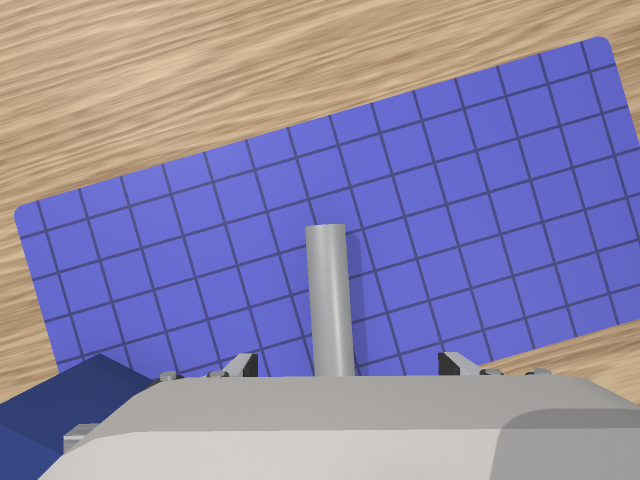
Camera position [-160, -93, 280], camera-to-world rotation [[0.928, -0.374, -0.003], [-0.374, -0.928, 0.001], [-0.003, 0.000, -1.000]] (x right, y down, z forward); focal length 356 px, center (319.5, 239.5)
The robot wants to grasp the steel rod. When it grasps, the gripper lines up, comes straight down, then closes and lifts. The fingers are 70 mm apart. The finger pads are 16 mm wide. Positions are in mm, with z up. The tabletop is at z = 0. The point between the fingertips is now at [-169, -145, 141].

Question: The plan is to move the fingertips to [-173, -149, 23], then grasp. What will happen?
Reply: It slips out of the fingers as they lift.

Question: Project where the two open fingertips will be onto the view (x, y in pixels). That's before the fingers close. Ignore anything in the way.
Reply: [283, 318] and [380, 317]

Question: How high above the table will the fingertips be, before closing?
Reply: 23 mm

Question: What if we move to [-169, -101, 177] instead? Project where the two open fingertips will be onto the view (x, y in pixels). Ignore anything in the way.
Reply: [179, 279] and [421, 277]
